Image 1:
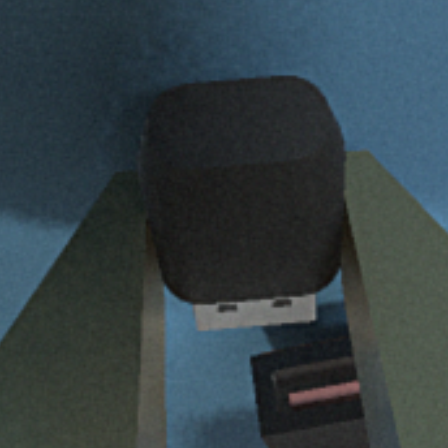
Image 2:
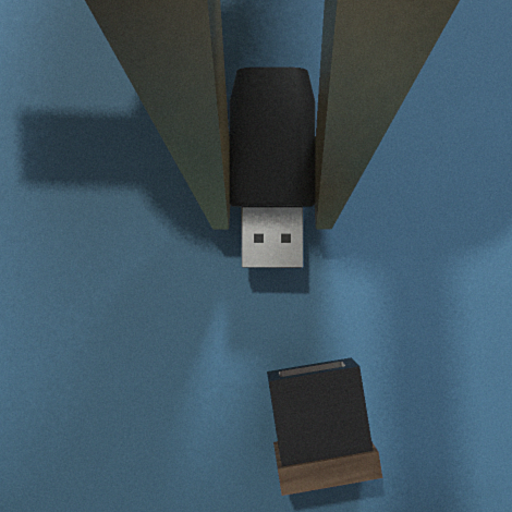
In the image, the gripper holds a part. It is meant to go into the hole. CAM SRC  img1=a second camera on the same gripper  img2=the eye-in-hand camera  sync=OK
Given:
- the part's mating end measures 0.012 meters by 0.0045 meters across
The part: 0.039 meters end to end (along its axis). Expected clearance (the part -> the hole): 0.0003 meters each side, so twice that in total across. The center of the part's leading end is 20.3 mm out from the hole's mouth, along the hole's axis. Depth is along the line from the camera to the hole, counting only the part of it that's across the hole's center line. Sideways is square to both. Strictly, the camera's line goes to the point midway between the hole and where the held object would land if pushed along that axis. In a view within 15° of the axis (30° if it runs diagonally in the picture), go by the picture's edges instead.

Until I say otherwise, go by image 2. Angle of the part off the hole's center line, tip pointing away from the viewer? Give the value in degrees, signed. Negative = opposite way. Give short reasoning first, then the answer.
Tip at x=272, y=267
30 mm back along its center line: x=272, y=116
If it were straight, that would be at x=249, y=117
The difference has a component of 0.1 px away from the viewer
At about 0.94 px/mm, that's 0.1 / 0.94 = 0.1 mm
Its rear end leans asin(0.1 / 30) = 0° that way
=> 0
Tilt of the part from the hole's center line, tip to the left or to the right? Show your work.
Tip at x=272, y=267
30 mm back along its center line: x=272, y=116
If it were straight, that would be at x=249, y=117
The difference has a component of 23.2 px to the right
At about 5.04 px/mm, that's 23.2 / 5.04 = 4.6 mm
Its rear end leans asin(4.6 / 30) = 9° that way, so its tip points to the left
=> Left
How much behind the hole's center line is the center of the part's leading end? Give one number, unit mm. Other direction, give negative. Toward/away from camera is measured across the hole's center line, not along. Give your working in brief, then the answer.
Image 2: tip at x=272, y=267, hole at x=311, y=369
Image 1: tip at x=254, y=305, hole at x=329, y=382
Let g be the gap along the axis, d the offset away from image 2's camera, and s the offset to the right in image 2
s ≈ -4.5 mm
In image 2 it looks 20.4 mm out along the axis: 0.98 g + 0.2 d = 20.4
In image 1 it looks 10.1 mm out along the axis: 0.34 g + 0.89 d - 0.3 s = 10.1
Solving: g = 20.4 mm, d = 2.0 mm
=> +2.0
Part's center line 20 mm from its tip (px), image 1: x=247, y=222
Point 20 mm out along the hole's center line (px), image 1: x=301, y=321
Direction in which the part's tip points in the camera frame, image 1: [0.01, 0.38, 0.93]
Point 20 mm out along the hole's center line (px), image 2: x=295, y=266
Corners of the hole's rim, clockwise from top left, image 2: x=278, y=371, x=341, y=361, x=345, y=366, x=280, y=377
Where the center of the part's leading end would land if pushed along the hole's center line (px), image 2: x=288, y=370
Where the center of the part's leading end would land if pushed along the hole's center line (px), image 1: x=288, y=369
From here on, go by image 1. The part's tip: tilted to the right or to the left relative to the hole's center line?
Left
